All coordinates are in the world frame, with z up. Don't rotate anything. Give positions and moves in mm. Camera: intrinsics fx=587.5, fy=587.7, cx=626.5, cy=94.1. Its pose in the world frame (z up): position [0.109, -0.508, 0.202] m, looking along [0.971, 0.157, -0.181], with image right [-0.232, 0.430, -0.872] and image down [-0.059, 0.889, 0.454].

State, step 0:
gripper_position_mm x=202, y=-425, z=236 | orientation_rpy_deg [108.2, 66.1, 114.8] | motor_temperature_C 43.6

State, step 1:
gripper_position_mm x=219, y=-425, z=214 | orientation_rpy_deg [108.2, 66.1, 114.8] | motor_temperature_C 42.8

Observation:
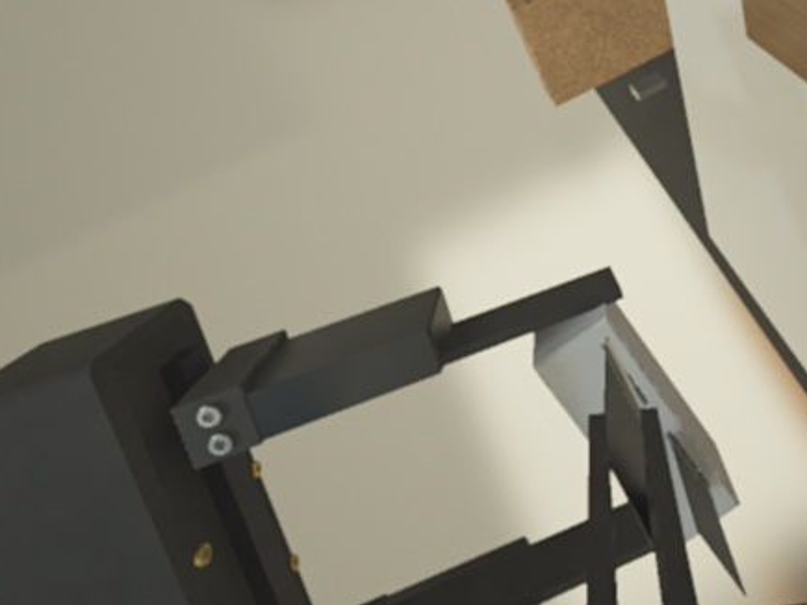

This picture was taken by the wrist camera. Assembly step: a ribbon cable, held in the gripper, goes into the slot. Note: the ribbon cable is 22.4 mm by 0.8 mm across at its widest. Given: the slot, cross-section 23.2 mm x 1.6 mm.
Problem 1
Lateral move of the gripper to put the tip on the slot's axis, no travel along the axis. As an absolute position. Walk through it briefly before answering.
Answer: Now at x=219, y=-425, z=214
Move by x=0, y=14, z=3
x: 219 + 0 = 219
y: -425 + 14 = -411
z: 214 + 3 = 217
Final answer: x=219, y=-411, z=217
